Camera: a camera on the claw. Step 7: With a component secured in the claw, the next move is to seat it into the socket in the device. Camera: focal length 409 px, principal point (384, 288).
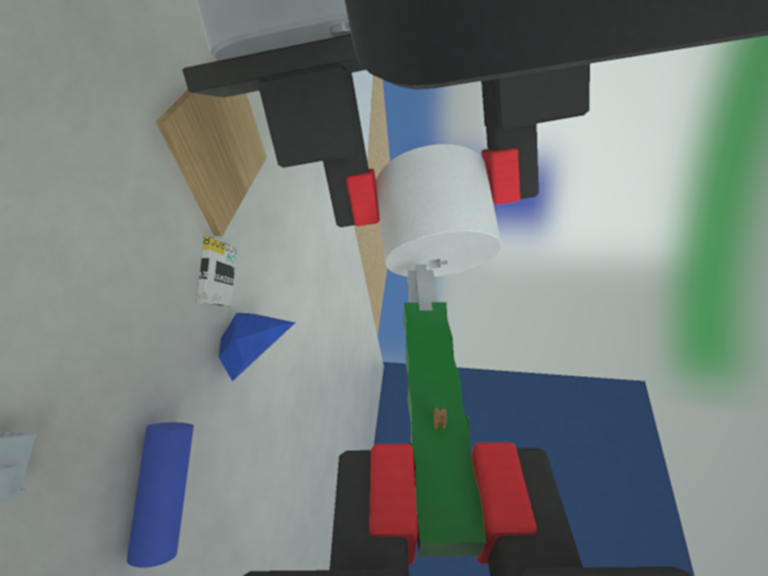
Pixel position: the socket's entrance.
(434, 264)
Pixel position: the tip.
(420, 274)
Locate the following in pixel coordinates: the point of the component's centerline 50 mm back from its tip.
(438, 432)
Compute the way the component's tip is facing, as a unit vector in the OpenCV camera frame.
[0.00, -0.65, 0.76]
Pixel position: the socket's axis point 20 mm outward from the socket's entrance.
(444, 328)
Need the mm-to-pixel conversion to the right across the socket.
3.3
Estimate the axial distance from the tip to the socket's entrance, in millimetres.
4.0 mm
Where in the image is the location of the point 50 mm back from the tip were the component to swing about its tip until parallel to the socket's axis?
(446, 458)
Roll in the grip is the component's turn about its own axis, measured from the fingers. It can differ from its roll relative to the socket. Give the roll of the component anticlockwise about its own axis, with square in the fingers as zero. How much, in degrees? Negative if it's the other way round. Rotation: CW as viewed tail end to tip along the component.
0
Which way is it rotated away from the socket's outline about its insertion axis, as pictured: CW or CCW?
CW
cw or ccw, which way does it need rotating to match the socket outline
ccw
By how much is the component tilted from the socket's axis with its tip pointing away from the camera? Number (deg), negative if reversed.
31
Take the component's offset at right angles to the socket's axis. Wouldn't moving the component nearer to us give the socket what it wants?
No
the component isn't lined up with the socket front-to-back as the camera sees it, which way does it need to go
back, away from the camera
